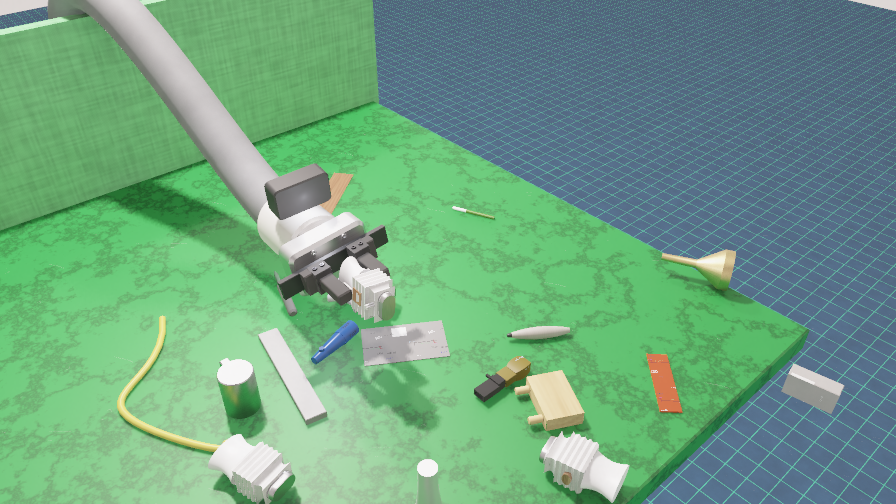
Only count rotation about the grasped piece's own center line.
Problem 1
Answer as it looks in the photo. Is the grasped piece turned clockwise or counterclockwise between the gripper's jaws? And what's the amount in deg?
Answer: 16° clockwise
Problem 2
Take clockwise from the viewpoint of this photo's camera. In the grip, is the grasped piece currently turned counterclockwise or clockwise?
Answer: Clockwise
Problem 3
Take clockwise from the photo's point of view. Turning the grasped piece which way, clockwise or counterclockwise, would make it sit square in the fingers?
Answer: Counterclockwise
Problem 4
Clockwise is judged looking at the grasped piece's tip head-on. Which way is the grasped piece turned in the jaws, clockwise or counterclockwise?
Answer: Clockwise
